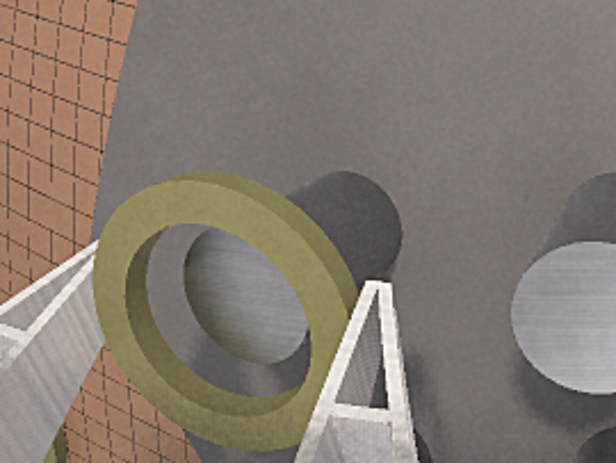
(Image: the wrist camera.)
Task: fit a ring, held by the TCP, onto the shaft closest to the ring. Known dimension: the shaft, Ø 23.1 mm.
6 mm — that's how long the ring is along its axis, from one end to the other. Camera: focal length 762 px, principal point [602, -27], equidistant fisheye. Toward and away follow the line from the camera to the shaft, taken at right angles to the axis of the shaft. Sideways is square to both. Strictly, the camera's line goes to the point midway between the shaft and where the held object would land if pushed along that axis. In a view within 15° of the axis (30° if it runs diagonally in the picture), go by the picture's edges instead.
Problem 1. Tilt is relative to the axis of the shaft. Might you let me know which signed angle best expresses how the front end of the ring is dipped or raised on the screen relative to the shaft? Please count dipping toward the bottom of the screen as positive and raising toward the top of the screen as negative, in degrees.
-4°
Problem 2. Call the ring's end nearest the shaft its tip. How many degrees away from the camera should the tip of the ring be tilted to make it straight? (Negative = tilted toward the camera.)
-5°
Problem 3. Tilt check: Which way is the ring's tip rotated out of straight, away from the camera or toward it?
The tip is rotated 5° away from the camera.
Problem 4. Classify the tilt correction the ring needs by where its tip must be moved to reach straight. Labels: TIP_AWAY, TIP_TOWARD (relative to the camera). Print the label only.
TIP_TOWARD
